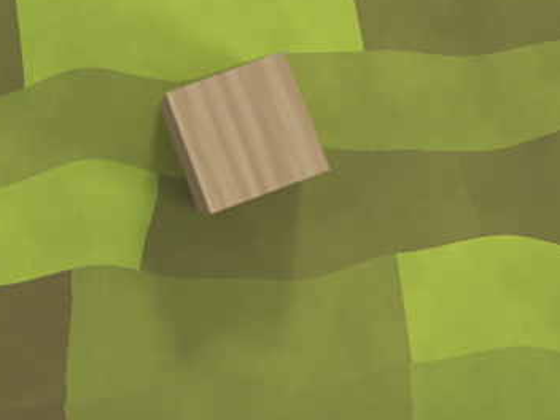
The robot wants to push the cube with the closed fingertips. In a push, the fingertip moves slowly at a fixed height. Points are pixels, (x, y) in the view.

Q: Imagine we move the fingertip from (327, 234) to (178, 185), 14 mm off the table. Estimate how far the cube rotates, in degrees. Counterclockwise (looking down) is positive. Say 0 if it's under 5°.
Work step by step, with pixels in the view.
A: In the view, it goes mostly left.
The center of mass is at (238, 134).
The push's line passes below the center of mass.
Pushing left, below the center of mass, turns it clockwise.
Answer: -29
